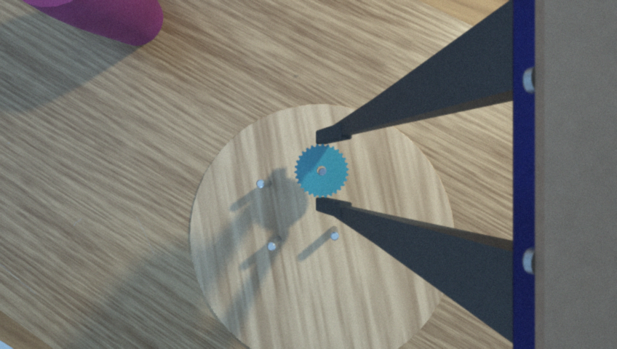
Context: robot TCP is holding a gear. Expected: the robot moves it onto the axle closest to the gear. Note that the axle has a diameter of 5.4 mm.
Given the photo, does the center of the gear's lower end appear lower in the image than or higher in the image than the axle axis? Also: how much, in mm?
Higher, 0.7 mm
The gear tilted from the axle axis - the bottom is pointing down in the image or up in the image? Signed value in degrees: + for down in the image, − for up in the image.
-2
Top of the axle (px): (322, 171)
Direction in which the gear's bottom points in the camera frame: [0.09, 0.00, 1.00]
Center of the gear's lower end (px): (321, 170)
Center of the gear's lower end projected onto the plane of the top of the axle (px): (321, 170)
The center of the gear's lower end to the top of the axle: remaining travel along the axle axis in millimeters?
Hard to tell from nearly end-on: roughly 0 to 15 mm. A look from the side would help.
